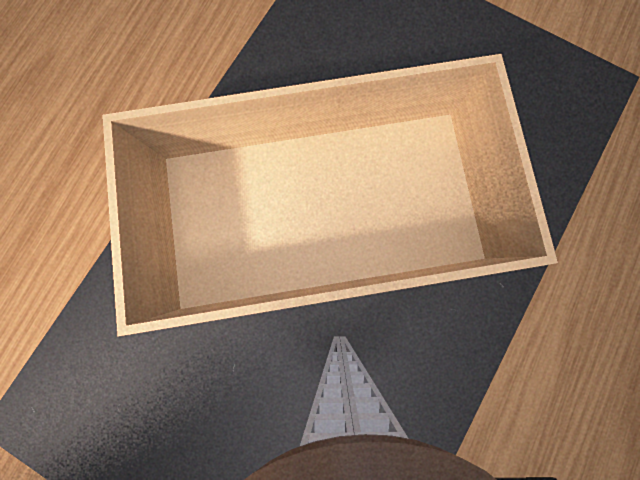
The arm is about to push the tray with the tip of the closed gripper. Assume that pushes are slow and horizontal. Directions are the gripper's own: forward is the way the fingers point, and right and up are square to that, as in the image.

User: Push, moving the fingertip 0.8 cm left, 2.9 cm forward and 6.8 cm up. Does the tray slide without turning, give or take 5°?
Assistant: Yes

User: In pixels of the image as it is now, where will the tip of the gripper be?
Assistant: [323, 218]

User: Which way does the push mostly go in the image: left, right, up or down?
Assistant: up

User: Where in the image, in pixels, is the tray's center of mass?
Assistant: [321, 202]

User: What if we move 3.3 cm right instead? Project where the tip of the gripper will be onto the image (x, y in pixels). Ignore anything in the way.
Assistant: [397, 344]

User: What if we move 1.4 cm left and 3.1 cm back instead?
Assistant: [313, 395]
